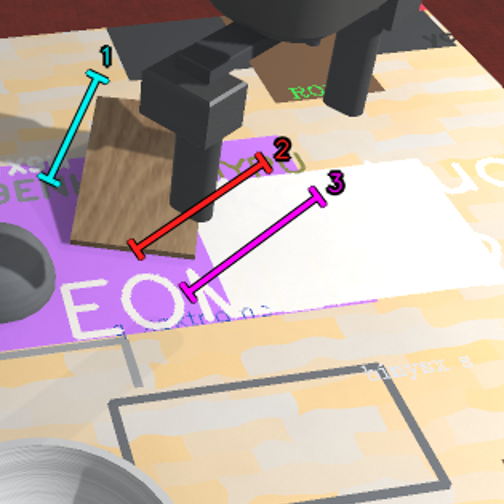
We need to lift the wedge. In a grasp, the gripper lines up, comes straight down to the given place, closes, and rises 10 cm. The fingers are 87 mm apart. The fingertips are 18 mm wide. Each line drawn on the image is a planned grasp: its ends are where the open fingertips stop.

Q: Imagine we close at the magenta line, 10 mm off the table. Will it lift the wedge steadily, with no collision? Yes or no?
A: No
